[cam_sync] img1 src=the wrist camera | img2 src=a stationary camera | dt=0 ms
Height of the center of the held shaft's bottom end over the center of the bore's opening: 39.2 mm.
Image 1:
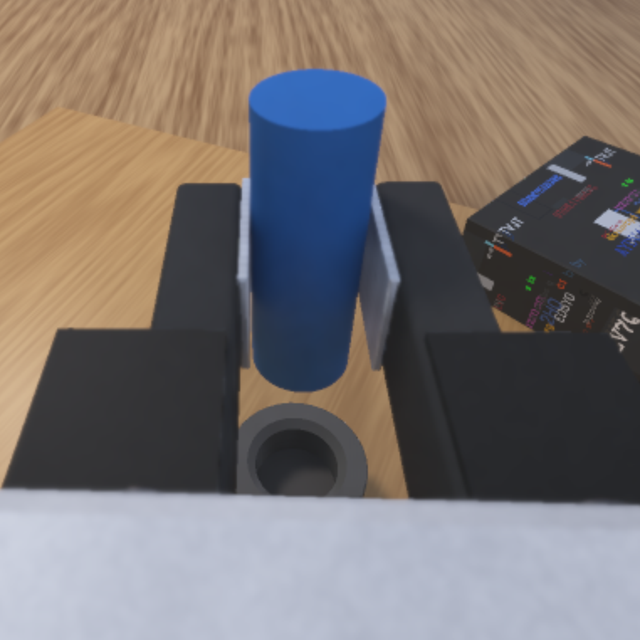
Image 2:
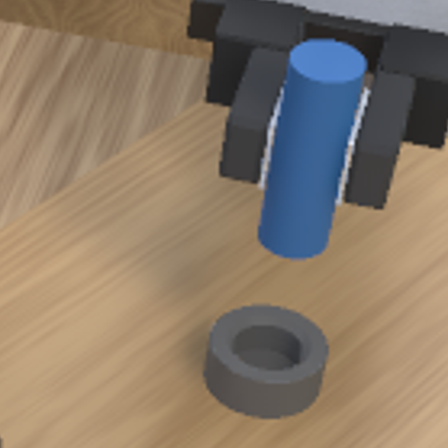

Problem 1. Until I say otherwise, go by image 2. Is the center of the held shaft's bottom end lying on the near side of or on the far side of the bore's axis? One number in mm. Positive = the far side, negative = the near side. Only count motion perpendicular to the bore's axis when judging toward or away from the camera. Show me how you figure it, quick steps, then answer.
Image 2: tip at [292, 237], bore at [269, 342]
Image 1: tip at [299, 353], bore at [296, 460]
Let g be the gap along the axis, d the offset away from image 2's camera, and s the offset to the right in image 2
s ≈ 0.8 mm
In image 2 it looks 29.3 mm out along the axis: 0.77 g + 0.64 d = 29.3
In image 1 it looks 20.6 mm out along the axis: 0.51 g - 0.85 d - 0.15 s = 20.6
Solving: g = 38.9 mm, d = -1.0 mm
Answer: -1.0
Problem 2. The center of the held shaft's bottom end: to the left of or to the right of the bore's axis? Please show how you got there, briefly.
Tip at [292, 237], bore at [269, 342]
Gap along the axis ≈ 39.2 mm
Pushed straight in, it lands at [271, 345]
Its miss has a component of 2.7 px right
Scale that way ≈ 3.5 px/mm
Offset = 2.7 / 3.5 = 0.8 mm
Answer: Right
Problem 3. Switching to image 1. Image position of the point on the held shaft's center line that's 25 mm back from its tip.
[306, 261]
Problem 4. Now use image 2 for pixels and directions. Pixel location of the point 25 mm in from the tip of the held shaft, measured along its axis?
[307, 161]
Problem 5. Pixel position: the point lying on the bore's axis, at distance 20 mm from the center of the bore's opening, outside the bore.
[279, 288]
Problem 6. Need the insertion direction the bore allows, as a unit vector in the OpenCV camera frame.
[-0.03, 0.68, 0.73]
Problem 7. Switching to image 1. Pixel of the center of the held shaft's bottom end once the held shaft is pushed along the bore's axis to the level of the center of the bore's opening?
[293, 456]
